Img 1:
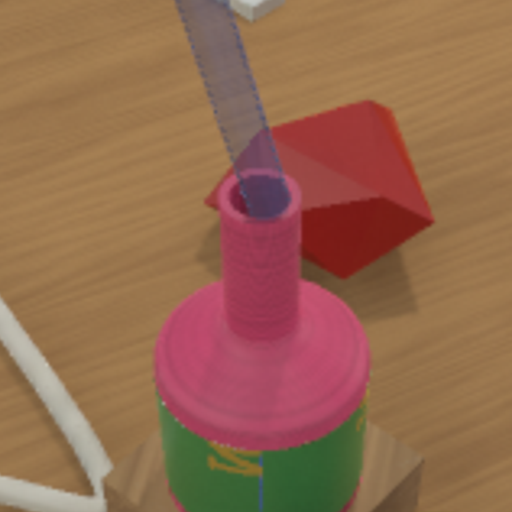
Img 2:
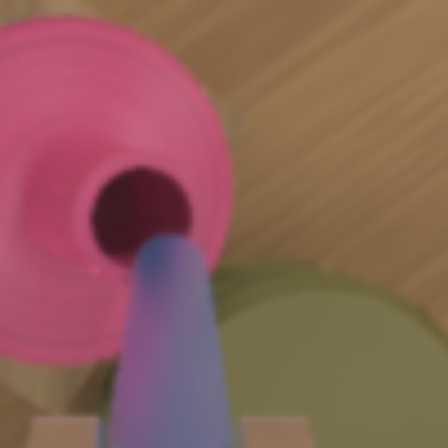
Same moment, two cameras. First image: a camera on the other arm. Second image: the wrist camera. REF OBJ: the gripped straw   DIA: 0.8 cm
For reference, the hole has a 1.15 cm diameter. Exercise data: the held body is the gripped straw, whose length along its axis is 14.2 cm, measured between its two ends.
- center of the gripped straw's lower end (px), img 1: (269, 204)
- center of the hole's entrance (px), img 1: (259, 195)
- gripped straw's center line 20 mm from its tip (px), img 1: (239, 113)
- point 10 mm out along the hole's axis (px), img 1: (259, 152)
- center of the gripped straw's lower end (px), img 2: (170, 271)
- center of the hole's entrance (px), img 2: (141, 218)
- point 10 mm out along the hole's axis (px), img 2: (164, 226)
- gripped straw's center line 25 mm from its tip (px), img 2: (170, 300)
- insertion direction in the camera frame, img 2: [-0.25, -0.17, 0.95]
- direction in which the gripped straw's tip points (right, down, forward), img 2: [0.00, -0.18, 0.98]
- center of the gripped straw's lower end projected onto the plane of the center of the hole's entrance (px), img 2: (163, 268)
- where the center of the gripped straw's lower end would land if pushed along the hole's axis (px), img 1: (269, 217)
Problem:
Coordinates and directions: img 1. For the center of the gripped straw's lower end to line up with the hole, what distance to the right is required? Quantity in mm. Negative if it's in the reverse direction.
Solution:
-1.7
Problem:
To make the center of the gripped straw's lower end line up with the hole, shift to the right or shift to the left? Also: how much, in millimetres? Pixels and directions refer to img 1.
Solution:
1.7 mm left
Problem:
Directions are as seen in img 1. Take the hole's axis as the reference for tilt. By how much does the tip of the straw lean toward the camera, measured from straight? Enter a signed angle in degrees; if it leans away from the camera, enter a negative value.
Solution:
2°
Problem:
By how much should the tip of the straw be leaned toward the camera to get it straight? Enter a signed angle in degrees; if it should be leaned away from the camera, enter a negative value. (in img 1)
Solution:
-2°
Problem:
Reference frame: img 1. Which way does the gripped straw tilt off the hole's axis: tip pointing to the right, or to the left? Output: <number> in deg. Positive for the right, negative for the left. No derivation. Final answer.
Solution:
14
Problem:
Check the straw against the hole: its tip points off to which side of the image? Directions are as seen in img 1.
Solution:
Right
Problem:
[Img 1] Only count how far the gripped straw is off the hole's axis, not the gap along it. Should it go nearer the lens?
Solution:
No
